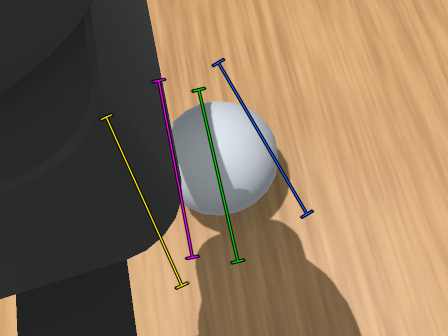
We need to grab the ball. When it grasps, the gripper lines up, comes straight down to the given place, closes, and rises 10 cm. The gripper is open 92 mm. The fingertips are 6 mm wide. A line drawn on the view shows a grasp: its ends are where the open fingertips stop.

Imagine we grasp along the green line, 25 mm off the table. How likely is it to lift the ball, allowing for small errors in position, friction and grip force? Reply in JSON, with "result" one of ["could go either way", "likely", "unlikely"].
{"result": "likely"}
